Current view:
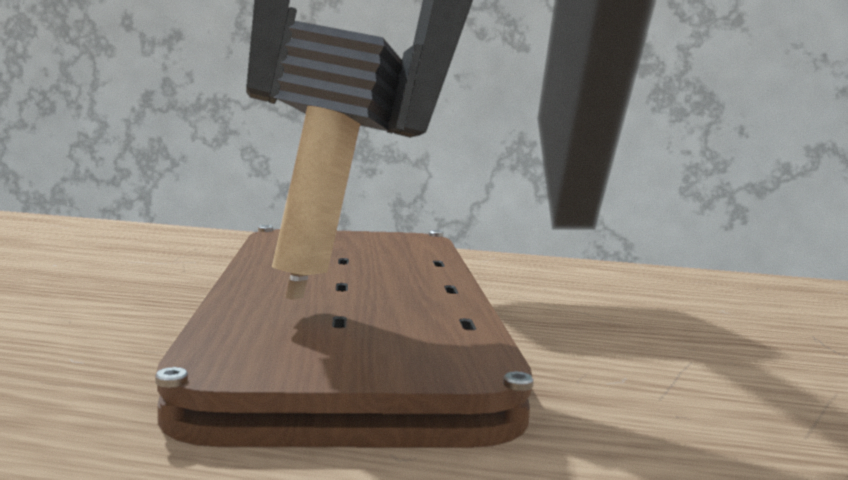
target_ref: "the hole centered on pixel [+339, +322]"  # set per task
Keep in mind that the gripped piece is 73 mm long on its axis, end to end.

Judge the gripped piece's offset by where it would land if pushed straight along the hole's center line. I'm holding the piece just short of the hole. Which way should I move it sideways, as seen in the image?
Right.
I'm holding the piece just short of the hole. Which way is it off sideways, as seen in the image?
Left.
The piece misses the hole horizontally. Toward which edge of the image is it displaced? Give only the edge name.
left
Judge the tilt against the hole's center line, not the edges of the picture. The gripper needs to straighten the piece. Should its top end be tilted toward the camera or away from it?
toward
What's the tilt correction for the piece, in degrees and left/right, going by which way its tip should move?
11° right
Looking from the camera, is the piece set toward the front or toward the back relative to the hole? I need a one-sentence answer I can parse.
It is set toward the back.
